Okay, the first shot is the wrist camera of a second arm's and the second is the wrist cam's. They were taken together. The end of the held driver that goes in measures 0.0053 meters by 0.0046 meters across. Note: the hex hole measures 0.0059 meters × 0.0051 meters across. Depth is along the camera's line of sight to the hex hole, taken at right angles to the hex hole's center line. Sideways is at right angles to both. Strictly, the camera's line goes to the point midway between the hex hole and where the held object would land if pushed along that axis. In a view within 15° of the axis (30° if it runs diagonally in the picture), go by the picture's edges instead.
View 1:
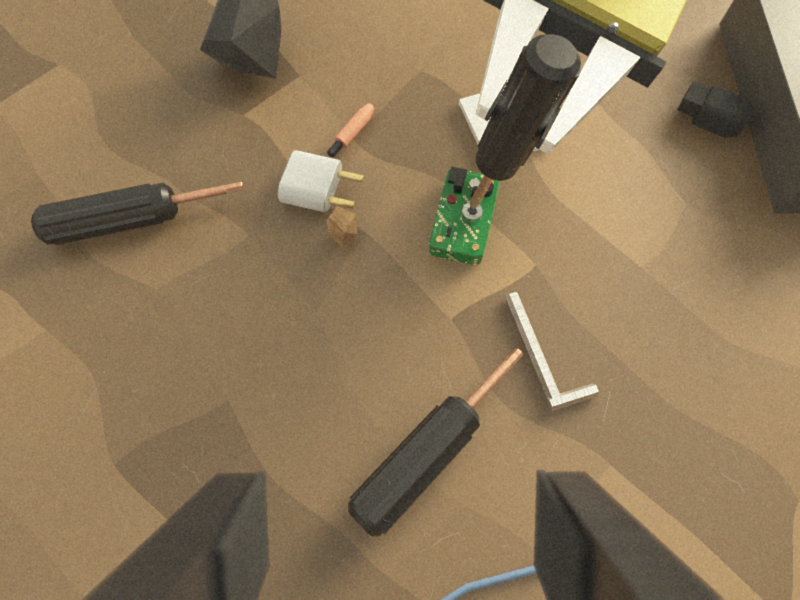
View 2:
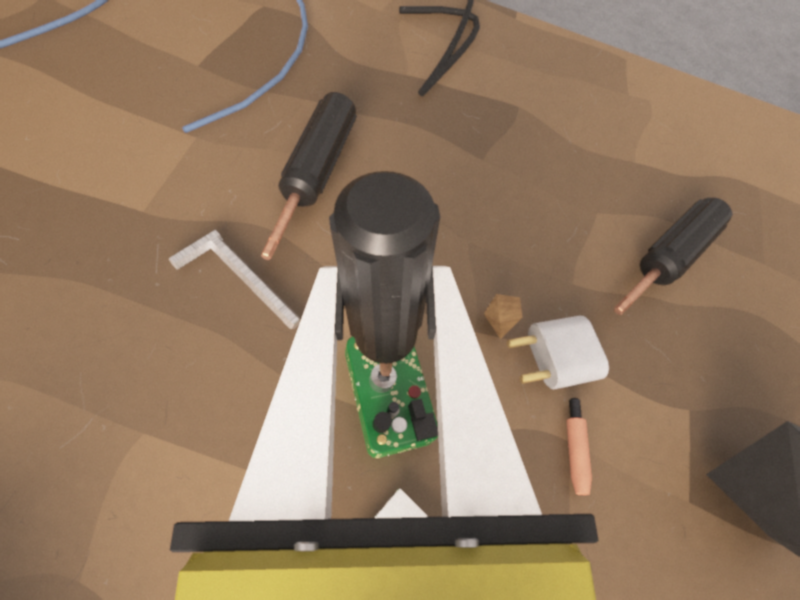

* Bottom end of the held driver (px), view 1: (473, 205)
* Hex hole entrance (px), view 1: (472, 210)
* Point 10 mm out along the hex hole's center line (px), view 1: (474, 201)
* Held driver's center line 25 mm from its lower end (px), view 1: (486, 181)
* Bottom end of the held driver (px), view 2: (385, 371)
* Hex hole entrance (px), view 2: (383, 375)
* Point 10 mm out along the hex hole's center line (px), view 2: (387, 368)
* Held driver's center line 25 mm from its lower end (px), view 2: (385, 352)
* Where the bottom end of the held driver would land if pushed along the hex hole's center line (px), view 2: (383, 375)
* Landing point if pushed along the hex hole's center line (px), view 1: (472, 210)
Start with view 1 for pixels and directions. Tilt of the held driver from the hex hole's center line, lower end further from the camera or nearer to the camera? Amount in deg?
0 deg
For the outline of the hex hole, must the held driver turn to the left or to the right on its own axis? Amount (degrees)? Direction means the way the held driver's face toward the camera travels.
Right, 14 deg
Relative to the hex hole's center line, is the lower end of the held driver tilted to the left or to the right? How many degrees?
Left, 9 deg
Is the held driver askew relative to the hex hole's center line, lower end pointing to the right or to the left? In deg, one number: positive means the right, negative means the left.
-9
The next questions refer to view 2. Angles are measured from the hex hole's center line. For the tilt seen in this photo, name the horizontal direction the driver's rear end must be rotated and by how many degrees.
Right, 7°
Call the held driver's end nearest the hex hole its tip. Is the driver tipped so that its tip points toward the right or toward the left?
Its tip points toward the right.
